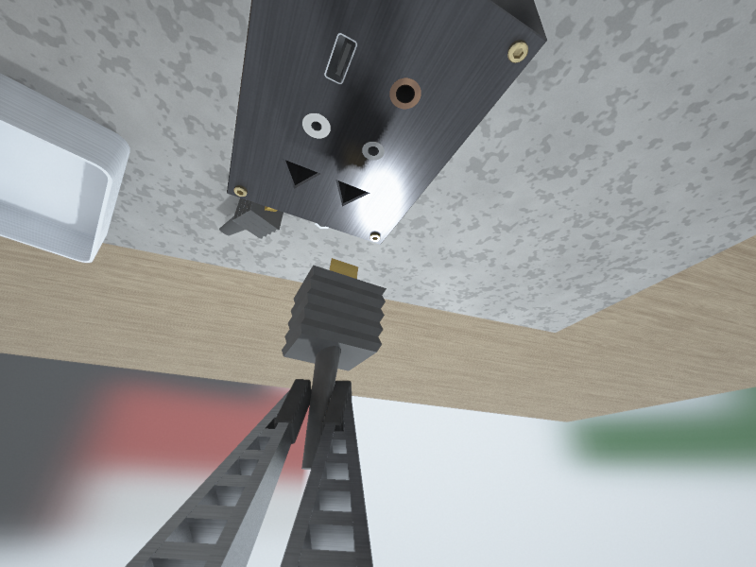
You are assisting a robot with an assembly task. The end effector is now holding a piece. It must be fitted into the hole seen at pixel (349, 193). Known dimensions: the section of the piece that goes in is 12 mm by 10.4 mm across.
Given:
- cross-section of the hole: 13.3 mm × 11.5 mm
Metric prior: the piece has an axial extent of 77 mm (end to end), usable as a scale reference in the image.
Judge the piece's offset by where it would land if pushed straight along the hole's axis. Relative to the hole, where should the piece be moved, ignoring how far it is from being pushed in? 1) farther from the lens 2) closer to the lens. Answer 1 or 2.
2
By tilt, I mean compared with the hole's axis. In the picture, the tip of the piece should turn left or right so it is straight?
left
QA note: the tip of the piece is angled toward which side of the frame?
Right
